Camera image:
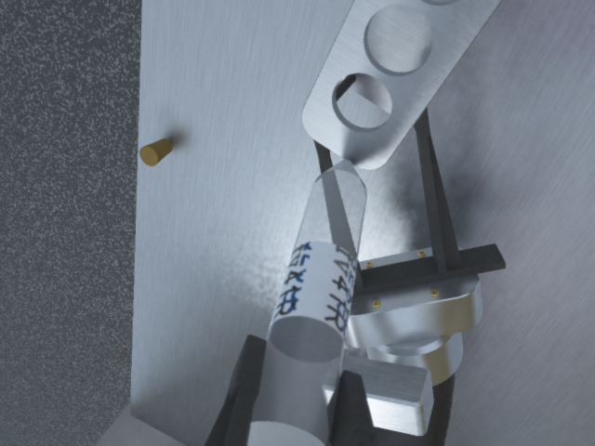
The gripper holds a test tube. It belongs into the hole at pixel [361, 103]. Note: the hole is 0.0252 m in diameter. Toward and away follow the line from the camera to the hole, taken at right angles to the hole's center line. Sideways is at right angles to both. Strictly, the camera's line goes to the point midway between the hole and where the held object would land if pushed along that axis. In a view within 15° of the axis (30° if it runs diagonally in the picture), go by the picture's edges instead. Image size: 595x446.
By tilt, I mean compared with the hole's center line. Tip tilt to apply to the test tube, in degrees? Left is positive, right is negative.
-12°
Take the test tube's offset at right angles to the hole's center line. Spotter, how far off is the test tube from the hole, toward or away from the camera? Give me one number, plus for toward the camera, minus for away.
-27.9 mm
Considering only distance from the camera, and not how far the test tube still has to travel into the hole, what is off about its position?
It is too far from the camera
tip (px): [345, 164]
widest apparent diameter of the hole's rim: 63 px
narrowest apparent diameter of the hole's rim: 56 px
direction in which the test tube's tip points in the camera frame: [0.20, -0.65, 0.73]
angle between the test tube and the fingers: 32 degrees
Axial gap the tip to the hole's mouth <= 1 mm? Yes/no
yes
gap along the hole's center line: 0.8 mm
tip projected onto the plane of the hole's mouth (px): [346, 164]
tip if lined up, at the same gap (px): [360, 104]
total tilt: 13 degrees
